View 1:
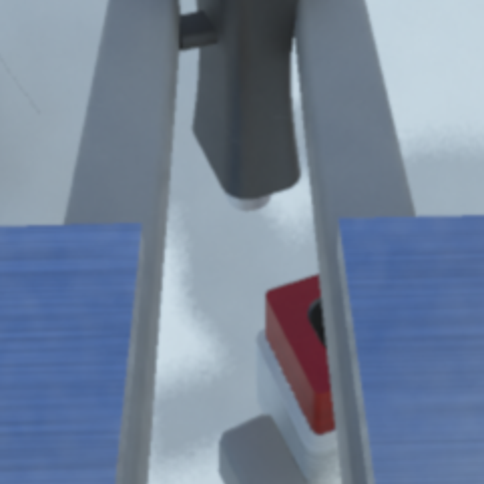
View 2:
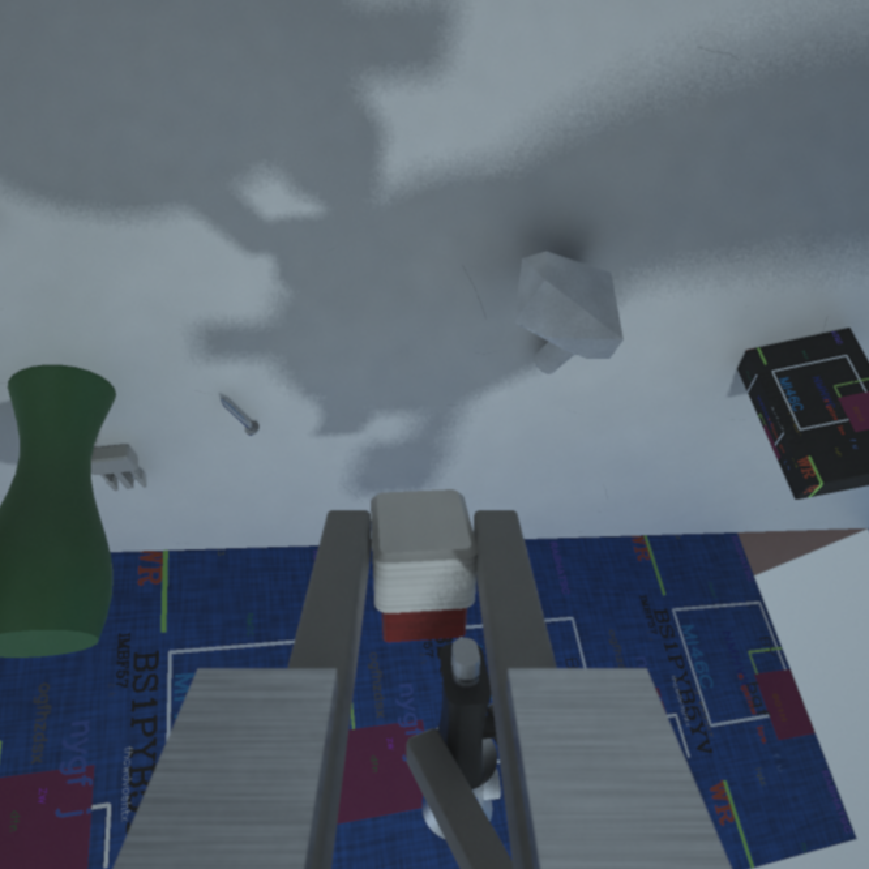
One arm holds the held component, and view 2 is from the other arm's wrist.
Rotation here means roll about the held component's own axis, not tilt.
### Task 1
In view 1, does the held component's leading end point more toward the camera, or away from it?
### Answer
away
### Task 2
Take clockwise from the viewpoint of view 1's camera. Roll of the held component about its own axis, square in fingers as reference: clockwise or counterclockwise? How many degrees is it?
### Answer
counterclockwise, 20°
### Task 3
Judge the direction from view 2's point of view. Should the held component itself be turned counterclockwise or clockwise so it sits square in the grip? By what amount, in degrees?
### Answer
counterclockwise, 20°
